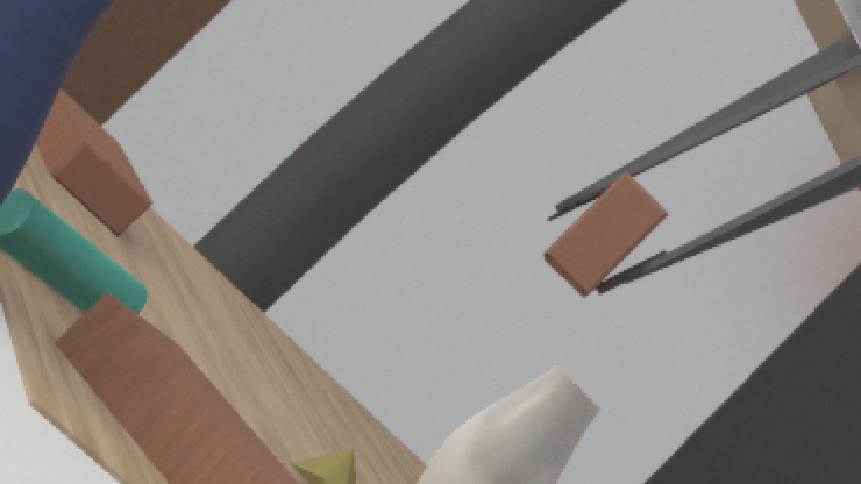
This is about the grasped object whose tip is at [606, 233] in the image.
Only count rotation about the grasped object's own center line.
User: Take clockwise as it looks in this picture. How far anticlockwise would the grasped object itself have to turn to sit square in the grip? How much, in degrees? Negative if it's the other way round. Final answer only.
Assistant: -18
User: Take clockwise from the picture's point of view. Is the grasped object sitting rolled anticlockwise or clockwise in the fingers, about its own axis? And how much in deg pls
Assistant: Anticlockwise, 18°
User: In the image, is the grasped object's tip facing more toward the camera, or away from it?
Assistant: Toward
